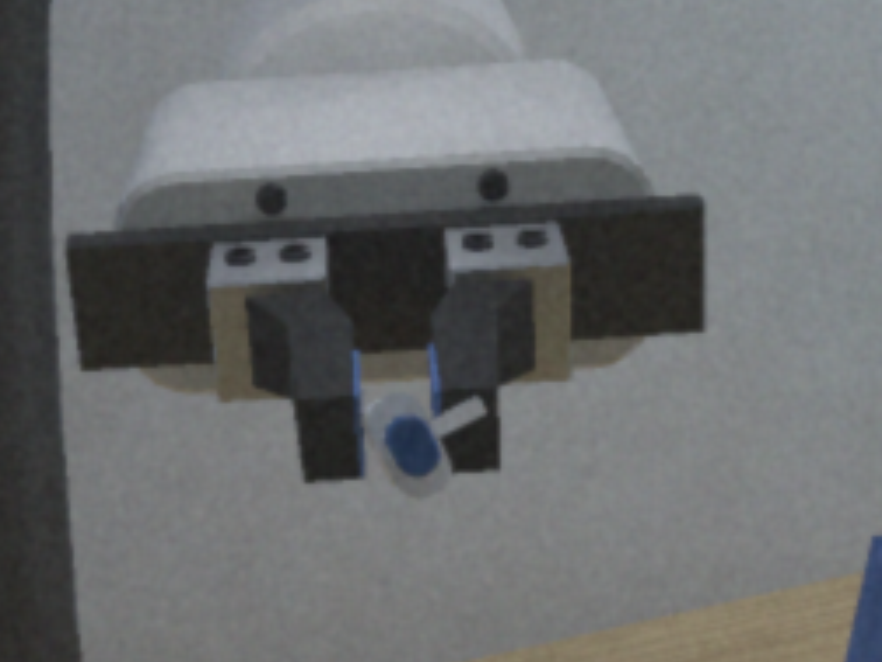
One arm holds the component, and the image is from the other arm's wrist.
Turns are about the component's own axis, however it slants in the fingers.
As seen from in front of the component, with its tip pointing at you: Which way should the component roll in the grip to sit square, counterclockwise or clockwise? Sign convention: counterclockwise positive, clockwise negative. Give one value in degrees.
-23
